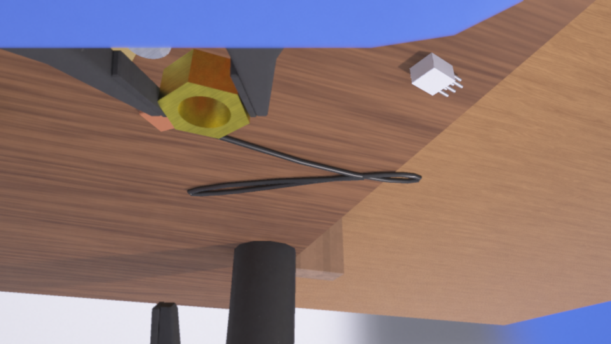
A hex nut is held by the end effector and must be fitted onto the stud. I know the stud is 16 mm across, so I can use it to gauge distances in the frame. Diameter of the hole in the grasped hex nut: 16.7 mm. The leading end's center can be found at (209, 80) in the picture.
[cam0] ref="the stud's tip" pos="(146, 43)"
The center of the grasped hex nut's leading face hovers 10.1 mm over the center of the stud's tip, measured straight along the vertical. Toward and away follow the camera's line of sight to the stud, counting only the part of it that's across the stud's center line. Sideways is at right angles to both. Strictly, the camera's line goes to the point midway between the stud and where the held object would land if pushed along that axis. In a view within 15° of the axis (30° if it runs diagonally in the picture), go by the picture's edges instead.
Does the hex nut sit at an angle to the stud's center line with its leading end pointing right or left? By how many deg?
0.5° right
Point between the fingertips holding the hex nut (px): (209, 107)
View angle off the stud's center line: 48.3°
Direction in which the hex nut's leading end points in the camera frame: [0.00, -0.87, 0.50]
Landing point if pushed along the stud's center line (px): (212, 57)
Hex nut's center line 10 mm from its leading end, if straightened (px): (206, 104)
